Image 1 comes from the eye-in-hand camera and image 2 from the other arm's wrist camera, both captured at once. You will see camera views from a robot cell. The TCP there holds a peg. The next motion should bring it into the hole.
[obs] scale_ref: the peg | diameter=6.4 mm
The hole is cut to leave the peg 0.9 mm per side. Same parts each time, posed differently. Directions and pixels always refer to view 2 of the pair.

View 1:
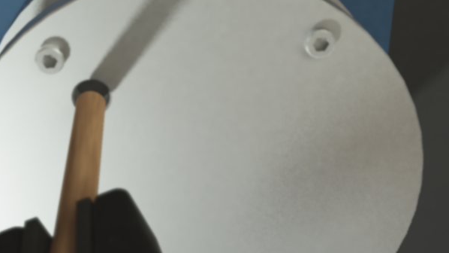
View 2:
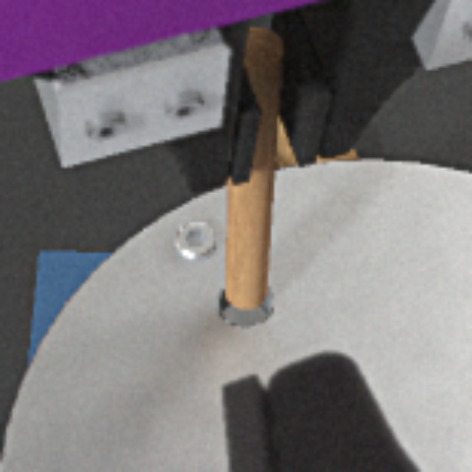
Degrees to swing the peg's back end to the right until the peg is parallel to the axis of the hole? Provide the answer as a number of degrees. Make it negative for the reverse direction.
0

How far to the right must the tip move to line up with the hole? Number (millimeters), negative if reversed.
0.0

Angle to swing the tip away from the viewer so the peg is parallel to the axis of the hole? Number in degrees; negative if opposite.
0

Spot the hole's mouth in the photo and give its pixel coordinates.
(245, 302)

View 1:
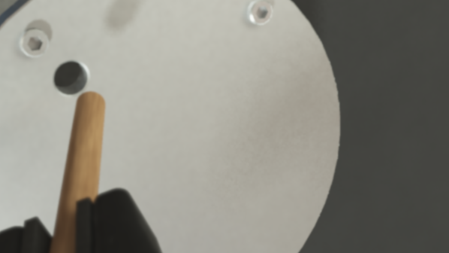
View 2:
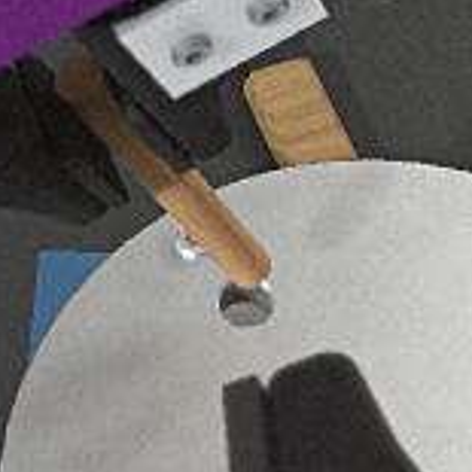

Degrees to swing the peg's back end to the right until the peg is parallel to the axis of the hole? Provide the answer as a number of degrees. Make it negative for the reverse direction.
+20

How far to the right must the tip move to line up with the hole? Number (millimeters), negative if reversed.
-0.4

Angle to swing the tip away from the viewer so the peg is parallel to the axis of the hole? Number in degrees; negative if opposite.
-8

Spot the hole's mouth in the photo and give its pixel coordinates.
(245, 302)

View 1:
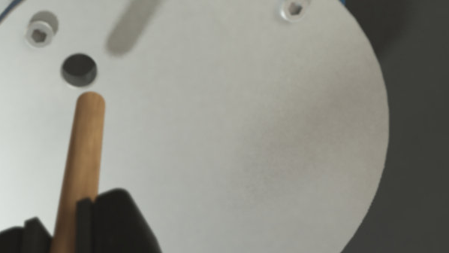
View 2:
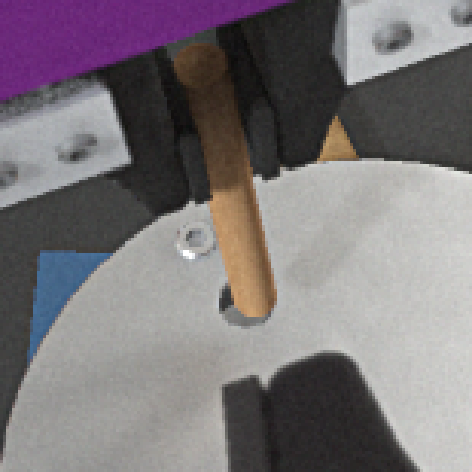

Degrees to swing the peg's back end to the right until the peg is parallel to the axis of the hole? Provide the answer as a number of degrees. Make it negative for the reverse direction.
+8

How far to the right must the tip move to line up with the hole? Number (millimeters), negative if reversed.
-1.5

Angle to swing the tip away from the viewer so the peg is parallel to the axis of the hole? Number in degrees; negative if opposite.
-2

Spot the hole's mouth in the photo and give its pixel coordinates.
(245, 302)

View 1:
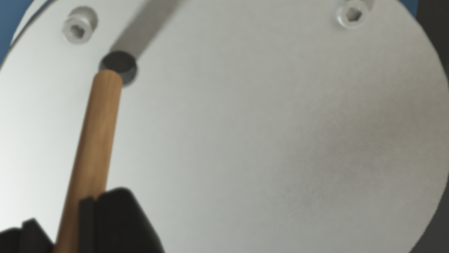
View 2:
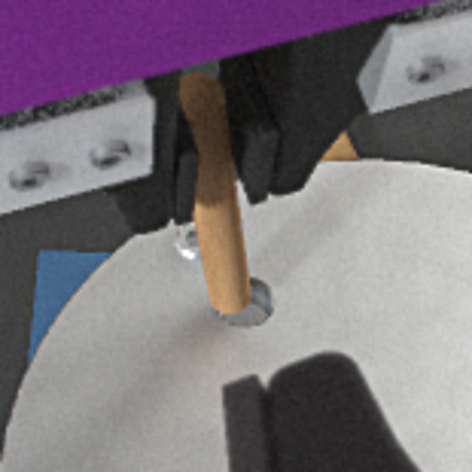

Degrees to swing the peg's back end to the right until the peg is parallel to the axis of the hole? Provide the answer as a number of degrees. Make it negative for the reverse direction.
+4

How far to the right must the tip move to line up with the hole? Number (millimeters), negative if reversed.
+2.4

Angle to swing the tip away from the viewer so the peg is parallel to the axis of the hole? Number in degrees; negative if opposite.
-6

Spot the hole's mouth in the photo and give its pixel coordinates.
(245, 302)
